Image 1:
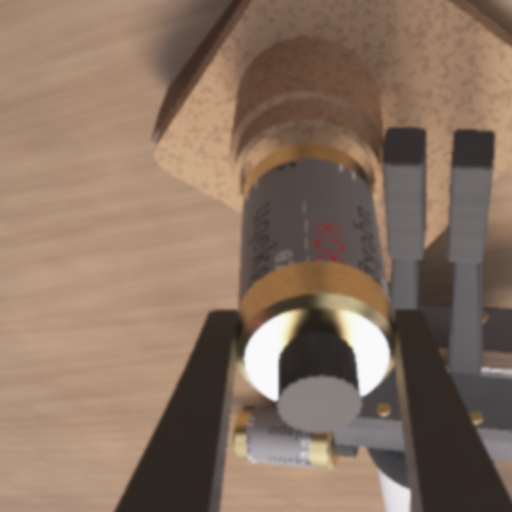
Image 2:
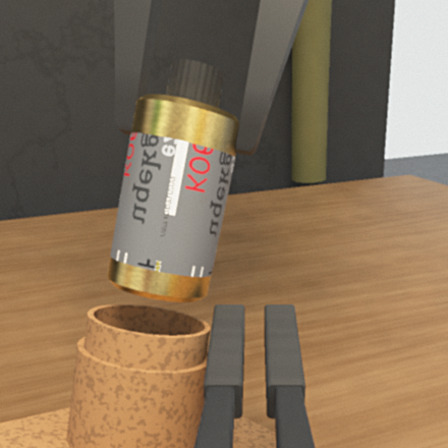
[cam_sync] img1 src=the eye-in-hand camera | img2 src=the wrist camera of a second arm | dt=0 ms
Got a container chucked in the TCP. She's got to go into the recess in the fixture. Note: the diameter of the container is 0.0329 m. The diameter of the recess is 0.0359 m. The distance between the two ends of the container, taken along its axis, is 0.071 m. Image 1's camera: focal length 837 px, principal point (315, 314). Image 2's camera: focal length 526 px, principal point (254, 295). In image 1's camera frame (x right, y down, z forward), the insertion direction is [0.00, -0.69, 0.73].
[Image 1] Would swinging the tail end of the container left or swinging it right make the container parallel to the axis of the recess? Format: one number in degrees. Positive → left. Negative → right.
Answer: 2
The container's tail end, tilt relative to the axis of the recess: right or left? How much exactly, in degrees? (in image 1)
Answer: 2° right
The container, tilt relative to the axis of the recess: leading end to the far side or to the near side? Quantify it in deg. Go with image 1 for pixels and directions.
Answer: 1° to the far side
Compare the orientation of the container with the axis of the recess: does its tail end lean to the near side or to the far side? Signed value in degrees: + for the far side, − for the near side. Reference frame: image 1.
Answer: -1
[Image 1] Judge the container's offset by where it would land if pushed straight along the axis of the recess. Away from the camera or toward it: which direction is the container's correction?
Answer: Away from the camera.
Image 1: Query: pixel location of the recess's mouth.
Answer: (307, 184)
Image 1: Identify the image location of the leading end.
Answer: (307, 195)
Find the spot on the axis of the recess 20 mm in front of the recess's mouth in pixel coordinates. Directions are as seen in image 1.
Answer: (306, 231)
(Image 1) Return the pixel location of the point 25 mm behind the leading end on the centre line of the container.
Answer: (311, 256)
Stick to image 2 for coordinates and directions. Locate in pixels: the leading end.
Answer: (157, 290)
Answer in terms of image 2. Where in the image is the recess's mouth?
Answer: (150, 319)
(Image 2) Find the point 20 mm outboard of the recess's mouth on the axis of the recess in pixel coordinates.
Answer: (158, 259)
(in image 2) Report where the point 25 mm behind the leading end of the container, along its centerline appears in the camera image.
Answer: (171, 215)
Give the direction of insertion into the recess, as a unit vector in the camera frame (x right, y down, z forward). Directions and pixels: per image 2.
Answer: [-0.17, 0.97, 0.17]
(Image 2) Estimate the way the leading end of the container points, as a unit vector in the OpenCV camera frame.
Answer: [-0.21, 0.97, 0.16]
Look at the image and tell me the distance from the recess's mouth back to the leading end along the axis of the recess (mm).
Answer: 9.2
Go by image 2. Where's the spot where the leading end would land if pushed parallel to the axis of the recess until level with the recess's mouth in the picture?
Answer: (153, 317)
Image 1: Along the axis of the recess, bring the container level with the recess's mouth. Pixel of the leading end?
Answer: (307, 175)
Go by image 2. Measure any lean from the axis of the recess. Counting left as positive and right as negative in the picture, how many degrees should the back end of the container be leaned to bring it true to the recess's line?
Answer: 2°
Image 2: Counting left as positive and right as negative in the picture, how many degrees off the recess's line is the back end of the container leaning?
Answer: -2°
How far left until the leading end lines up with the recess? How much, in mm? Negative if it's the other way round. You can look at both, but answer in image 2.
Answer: 0.8
